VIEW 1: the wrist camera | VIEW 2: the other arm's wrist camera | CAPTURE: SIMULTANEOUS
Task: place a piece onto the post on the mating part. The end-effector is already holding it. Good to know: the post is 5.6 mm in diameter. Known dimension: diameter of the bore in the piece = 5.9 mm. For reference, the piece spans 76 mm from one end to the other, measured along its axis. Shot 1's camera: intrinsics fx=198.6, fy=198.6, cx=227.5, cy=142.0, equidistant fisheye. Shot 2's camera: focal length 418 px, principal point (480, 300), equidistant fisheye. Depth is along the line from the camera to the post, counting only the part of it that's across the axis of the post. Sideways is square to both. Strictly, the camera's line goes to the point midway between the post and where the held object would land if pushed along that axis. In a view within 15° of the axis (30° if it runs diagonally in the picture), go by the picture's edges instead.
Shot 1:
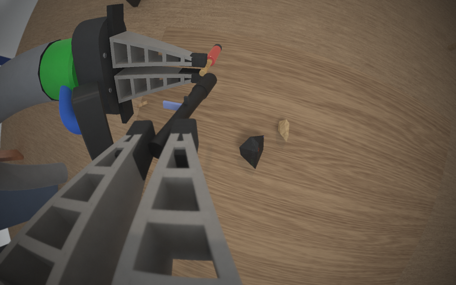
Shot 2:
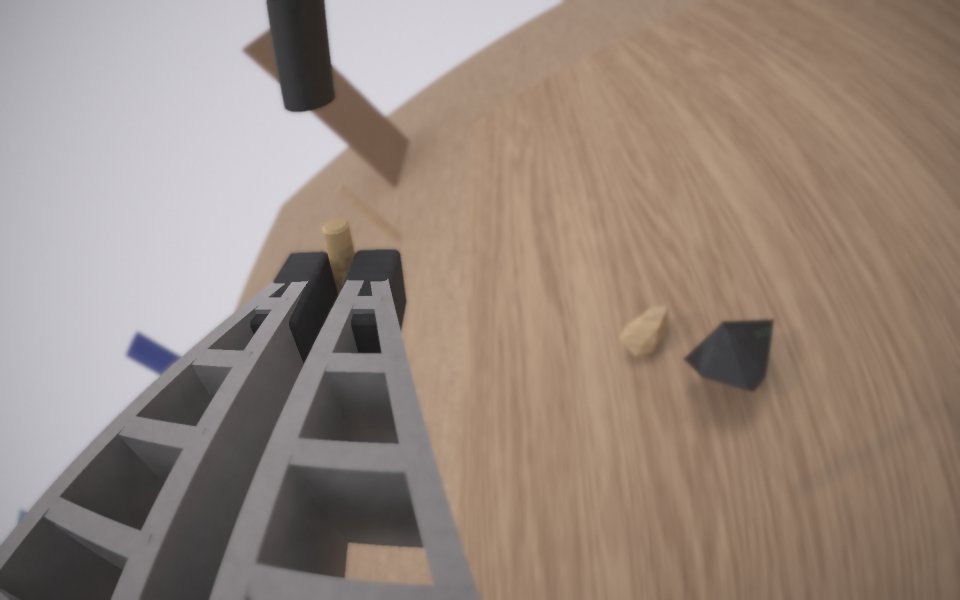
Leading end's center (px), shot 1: (210, 79)
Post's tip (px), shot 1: (202, 73)
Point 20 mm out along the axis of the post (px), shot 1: (197, 82)
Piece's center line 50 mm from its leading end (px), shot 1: (180, 116)
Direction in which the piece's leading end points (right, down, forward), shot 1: [0.22, -0.63, 0.74]
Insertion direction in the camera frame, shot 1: [0.07, -0.63, 0.78]
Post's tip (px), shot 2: (335, 224)
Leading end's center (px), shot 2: (310, 102)
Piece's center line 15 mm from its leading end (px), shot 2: (299, 29)
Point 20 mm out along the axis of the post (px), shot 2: (317, 127)
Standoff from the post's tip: 22.7 mm
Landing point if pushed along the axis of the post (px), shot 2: (327, 203)
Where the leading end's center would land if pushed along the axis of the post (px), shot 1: (214, 69)

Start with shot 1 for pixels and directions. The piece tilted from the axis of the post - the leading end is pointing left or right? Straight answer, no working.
Right

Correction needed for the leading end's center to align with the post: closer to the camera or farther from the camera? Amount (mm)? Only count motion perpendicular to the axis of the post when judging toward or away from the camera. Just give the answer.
Farther, 7.7 mm

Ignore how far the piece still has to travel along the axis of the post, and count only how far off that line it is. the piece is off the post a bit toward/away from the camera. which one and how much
toward, 7.7 mm

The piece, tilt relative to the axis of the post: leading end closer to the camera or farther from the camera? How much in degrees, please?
Closer, 5 deg

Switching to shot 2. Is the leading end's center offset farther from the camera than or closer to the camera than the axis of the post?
Farther

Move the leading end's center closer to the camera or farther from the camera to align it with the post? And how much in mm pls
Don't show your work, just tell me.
Closer, 10.6 mm

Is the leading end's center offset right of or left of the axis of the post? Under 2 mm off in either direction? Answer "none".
none

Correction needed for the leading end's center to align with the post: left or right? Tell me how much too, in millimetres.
Right, 0.6 mm
